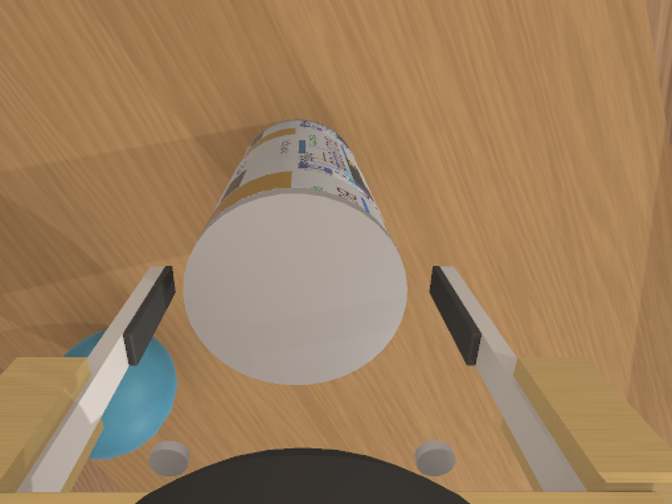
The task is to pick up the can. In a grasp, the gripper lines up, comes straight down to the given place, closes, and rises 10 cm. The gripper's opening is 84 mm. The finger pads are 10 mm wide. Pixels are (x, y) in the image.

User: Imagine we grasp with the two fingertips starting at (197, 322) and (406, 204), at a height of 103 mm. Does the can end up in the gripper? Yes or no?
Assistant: Yes
